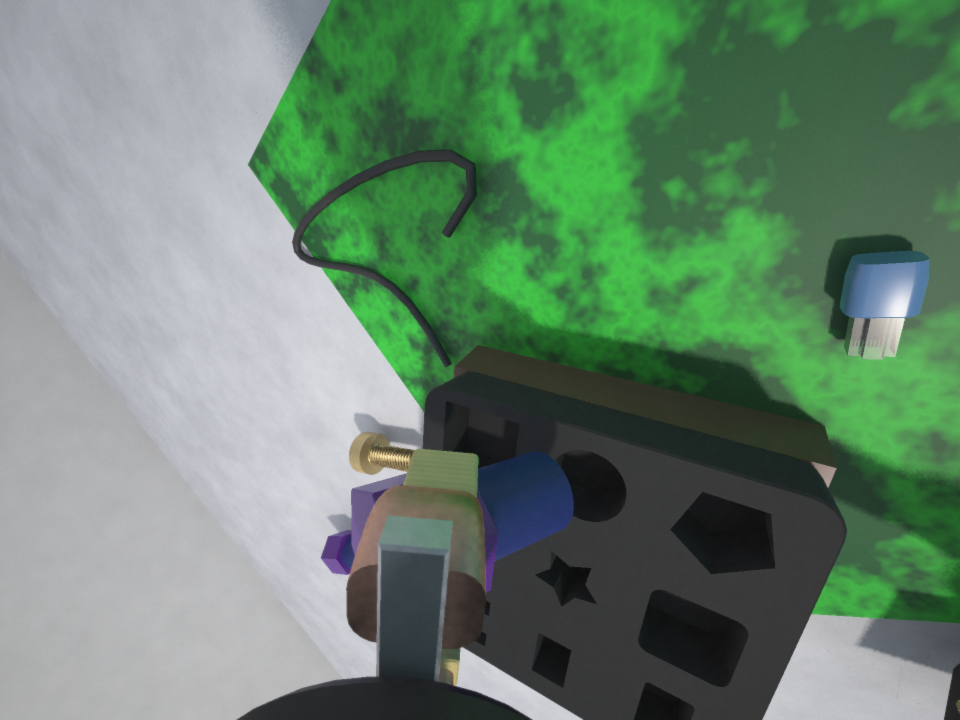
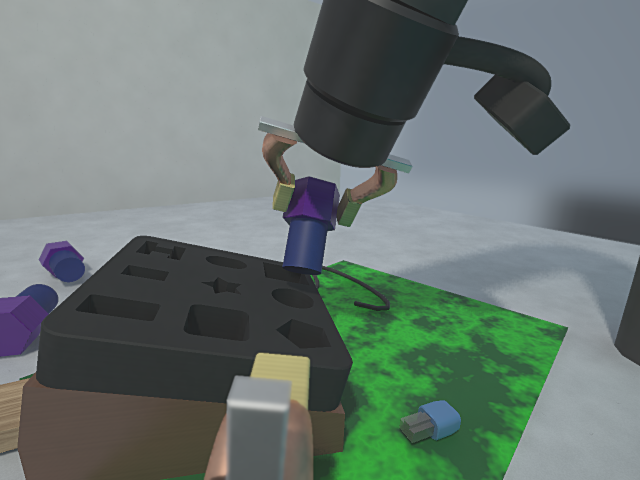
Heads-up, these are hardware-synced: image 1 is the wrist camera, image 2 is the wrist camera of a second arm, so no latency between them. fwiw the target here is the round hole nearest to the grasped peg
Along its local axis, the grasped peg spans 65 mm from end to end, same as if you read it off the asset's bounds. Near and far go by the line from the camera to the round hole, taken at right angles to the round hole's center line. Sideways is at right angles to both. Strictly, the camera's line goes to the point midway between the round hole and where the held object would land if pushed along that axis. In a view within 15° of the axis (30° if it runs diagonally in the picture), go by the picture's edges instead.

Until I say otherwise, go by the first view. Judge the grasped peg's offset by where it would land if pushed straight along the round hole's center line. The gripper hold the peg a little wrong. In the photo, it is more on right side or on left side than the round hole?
Left side

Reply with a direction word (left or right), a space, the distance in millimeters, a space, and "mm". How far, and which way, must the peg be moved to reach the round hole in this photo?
right 12 mm

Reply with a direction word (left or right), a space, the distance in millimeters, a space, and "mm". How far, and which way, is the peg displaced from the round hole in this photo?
left 12 mm

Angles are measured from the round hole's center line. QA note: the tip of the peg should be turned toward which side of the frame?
Left

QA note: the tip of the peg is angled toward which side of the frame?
Right

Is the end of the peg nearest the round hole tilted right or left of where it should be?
right
